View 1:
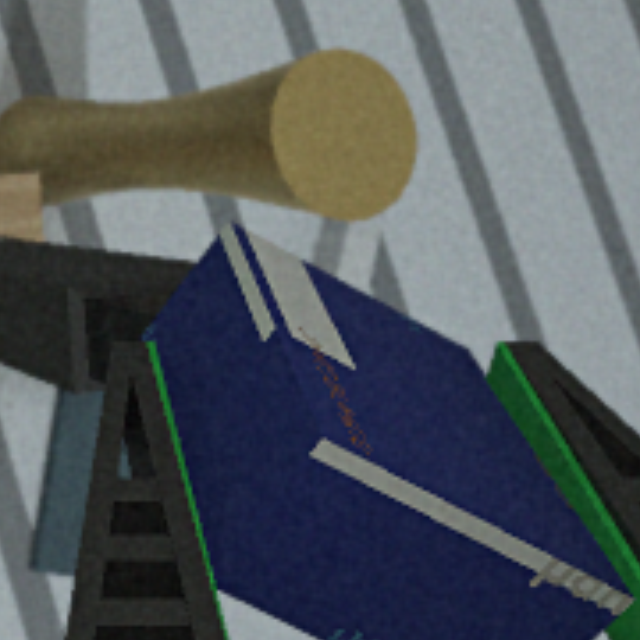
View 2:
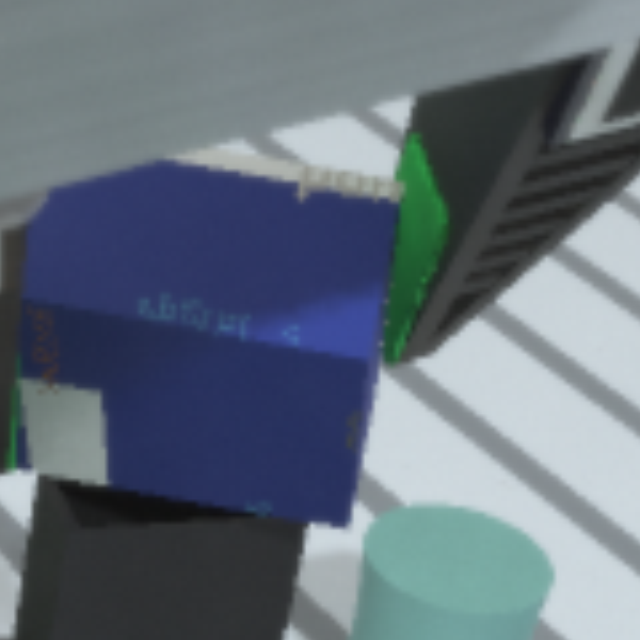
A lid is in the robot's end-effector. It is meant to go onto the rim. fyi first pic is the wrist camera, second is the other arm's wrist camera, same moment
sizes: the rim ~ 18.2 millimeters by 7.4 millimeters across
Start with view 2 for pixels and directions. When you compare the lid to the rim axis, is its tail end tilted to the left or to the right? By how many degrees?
5° left
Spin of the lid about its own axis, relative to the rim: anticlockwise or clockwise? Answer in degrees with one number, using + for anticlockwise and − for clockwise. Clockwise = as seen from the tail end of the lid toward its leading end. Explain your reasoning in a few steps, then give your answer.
Across its leading end, its midline runs from (33, 389) to (364, 449)
Matched to the rim, that would run from (34, 464) to (358, 375)
So it's rolled about 29° clockwise
=> -29
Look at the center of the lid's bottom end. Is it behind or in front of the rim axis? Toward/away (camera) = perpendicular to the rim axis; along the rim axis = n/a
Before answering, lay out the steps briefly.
View 2: leading end at (198, 419), rim at (174, 496)
View 1: leading end at (303, 340), rim at (253, 350)
Let g be the gap along the axis, d the offset away from view 2's camera, and s the offset to the right in view 2
s ≈ 0.7 mm
In view 2 it looks 5.7 mm out along the axis: 0.85 g + 0.53 d = 5.7
In view 1 it looks -1.7 mm across the axis (down is positive): -0.99 d + 0.14 s = -1.7
Solving: g = 5.6 mm, d = 1.8 mm
=> behind
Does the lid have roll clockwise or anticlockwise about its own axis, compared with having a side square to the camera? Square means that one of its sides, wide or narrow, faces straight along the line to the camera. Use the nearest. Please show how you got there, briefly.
Across its leading end, its midline runs from (33, 389) to (364, 449)
Square to the camera, that would run from (28, 420) to (367, 418)
So it's rolled about 12° clockwise
=> clockwise
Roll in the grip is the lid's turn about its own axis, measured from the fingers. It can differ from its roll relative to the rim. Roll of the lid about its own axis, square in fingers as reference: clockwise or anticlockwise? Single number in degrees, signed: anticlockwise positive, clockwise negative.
-30
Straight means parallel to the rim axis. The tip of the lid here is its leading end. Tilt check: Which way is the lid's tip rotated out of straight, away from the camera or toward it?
The tip is rotated 34° away from the camera.
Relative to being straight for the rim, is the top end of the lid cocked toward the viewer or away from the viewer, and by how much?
Toward the viewer, 34°
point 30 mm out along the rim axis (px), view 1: (517, 414)
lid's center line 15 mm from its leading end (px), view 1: (362, 470)
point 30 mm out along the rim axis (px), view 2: (243, 113)
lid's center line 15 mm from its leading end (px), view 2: (198, 317)
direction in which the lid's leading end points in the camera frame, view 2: [-0.06, 0.45, 0.89]
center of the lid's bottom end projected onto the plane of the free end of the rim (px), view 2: (186, 484)
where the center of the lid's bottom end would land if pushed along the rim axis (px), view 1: (265, 332)
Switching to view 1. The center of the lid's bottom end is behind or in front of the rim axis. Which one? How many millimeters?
1.0 mm behind
